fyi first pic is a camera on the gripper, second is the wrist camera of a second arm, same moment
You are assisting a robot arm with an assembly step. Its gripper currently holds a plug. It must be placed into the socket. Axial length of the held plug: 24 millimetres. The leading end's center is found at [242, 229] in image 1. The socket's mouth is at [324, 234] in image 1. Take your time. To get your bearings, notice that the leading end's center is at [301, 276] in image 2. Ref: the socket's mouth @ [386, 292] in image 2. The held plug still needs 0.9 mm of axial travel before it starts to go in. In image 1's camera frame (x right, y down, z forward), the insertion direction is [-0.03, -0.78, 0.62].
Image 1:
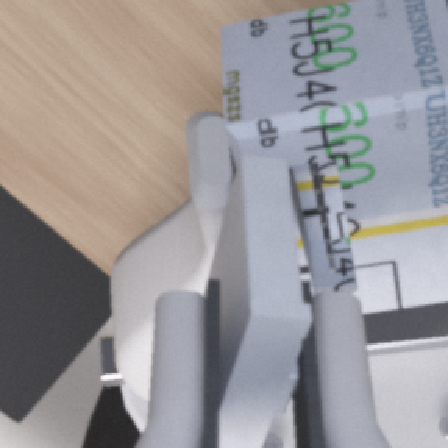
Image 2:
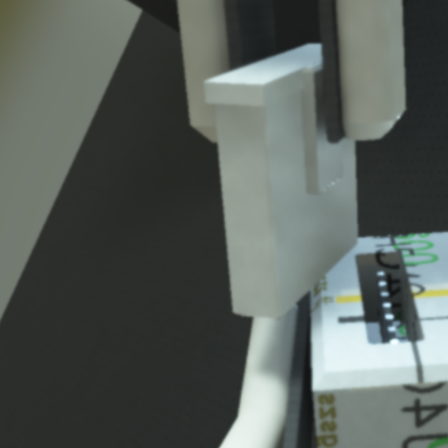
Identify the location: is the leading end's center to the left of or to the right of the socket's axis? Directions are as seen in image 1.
Left

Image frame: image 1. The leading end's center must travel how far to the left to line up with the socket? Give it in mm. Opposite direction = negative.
-10

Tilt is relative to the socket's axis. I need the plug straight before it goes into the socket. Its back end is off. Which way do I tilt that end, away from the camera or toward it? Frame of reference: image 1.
Away from the camera.

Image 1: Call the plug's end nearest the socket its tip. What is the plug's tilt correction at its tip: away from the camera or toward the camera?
The tip needs 2° toward the camera.

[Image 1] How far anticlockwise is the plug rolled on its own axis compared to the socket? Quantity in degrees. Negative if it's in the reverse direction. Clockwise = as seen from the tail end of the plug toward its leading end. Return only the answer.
-23

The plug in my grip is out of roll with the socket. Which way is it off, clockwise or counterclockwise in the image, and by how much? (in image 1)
Clockwise, by 23°.

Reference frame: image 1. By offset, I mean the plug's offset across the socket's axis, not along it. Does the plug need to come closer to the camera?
No.

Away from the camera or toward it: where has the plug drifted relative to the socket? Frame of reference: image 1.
Toward it

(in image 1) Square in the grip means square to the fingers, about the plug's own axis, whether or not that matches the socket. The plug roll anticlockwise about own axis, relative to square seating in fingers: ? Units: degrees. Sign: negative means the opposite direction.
-10
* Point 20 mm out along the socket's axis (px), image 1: [339, 368]
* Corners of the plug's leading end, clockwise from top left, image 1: [240, 152], [288, 158], [245, 296], [203, 292]
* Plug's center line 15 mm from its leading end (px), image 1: [249, 326]
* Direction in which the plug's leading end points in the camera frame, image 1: [-0.04, -0.76, 0.64]
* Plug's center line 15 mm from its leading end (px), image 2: [293, 147]
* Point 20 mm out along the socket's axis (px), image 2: [379, 115]
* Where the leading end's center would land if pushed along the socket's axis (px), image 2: [301, 283]
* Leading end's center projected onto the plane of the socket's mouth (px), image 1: [242, 224]

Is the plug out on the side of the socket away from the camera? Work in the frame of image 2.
Yes

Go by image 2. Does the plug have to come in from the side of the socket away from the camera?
Yes

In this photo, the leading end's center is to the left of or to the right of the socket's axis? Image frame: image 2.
Left

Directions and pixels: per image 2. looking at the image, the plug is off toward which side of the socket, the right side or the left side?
the left side
